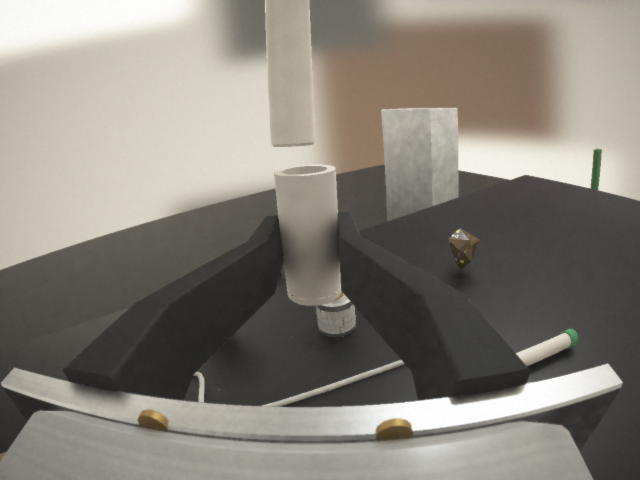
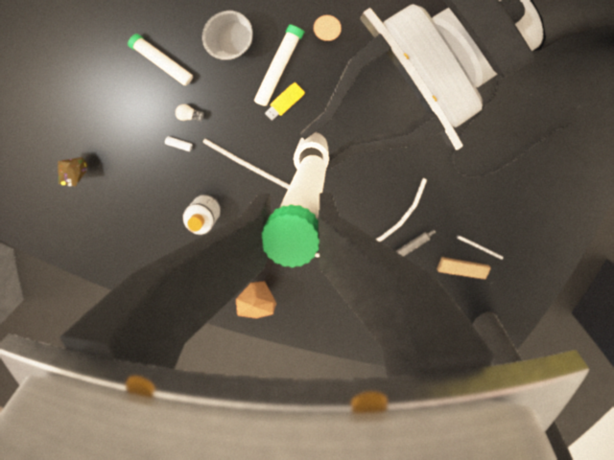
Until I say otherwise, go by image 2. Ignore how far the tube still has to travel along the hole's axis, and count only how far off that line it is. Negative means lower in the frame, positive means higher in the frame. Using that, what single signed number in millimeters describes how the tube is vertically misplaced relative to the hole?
-3.2 mm

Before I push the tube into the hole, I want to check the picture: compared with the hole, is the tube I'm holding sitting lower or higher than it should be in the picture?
lower

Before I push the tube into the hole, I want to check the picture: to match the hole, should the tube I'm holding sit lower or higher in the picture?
higher

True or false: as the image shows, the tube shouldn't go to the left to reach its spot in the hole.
False

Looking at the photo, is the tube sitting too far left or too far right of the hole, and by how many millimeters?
Too far right, 1.4 mm

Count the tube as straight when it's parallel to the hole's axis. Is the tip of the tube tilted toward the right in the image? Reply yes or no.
yes

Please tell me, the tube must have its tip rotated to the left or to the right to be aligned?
To the left.
